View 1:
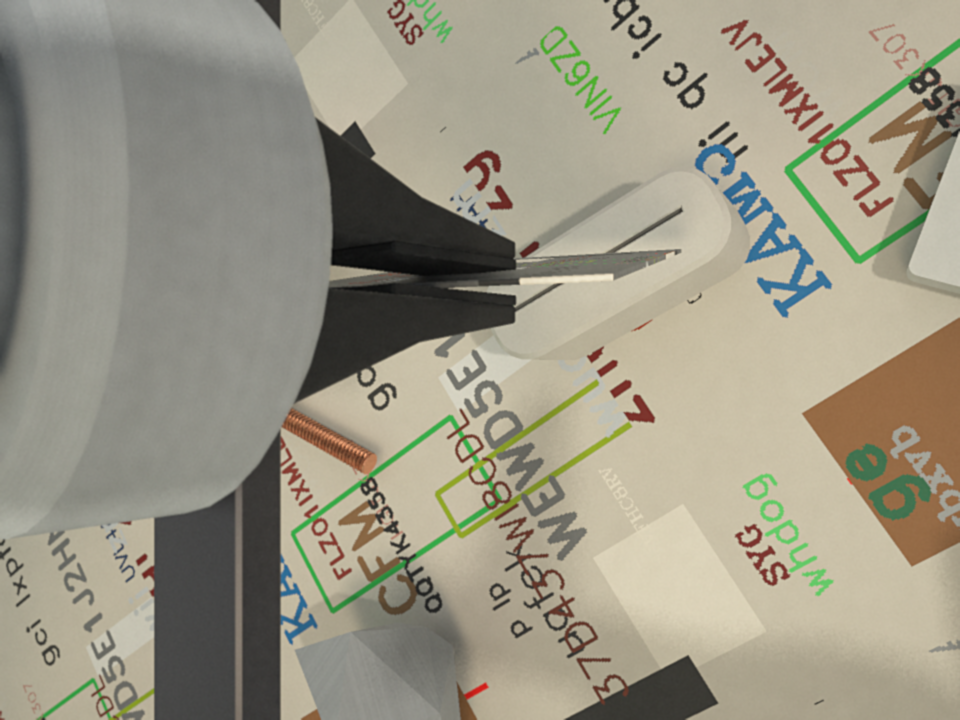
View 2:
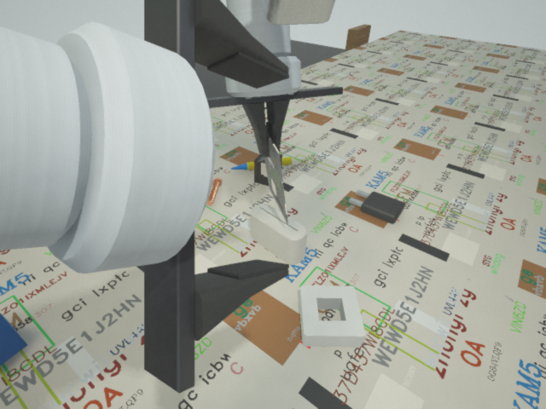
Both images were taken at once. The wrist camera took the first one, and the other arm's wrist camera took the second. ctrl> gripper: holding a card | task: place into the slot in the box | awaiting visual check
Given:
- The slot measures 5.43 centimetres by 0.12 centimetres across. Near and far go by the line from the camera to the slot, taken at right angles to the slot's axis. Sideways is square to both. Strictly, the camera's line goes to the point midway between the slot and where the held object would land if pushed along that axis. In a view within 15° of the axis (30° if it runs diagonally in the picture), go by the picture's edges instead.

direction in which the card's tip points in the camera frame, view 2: [0.11, 0.69, 0.72]
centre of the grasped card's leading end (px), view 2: [278, 205]
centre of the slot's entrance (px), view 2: [277, 218]
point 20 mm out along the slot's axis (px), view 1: [561, 256]
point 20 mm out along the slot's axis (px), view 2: [278, 203]
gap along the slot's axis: 17.1 mm
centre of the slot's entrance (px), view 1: [588, 265]
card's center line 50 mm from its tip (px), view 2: [272, 168]

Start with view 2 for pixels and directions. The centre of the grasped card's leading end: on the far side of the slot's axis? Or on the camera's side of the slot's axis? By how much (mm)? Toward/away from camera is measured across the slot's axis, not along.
camera's side, 0.1 mm

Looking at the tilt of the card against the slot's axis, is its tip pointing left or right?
right

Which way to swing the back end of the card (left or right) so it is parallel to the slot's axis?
right
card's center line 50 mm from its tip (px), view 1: [502, 270]
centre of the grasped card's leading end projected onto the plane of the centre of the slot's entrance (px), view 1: [588, 265]
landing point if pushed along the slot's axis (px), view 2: [277, 218]

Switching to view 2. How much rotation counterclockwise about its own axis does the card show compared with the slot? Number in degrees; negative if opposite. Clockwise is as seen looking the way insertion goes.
-28

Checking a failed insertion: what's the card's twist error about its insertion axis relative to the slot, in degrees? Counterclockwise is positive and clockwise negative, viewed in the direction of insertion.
-28°
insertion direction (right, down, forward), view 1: [0.43, 0.00, 0.90]

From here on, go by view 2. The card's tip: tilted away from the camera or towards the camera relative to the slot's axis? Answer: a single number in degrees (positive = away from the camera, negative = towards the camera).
9

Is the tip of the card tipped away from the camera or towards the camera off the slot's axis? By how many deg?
away, 9 degrees
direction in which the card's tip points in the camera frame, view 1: [0.34, -0.17, 0.93]
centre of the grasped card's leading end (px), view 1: [566, 257]
